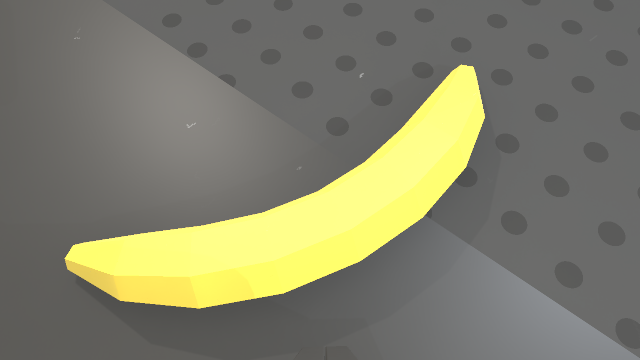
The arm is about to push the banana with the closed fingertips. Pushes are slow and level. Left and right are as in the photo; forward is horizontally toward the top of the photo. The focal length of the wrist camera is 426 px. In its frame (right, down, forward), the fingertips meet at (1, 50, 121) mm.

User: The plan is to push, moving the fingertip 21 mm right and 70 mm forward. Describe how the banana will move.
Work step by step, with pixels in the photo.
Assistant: The push goes from (325, 355) to (381, 144).
In the photo, it goes mostly up.
The center of mass is at (325, 205).
The push's line passes right of the center of mass.
Pushing up, right of the center of mass, turns it counterclockwise.
Answer: It slides, and turns counterclockwise by about 20° (seen from above).

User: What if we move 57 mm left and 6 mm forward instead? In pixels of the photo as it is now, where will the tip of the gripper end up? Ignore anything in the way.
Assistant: (127, 333)

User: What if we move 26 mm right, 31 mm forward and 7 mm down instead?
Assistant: (402, 255)
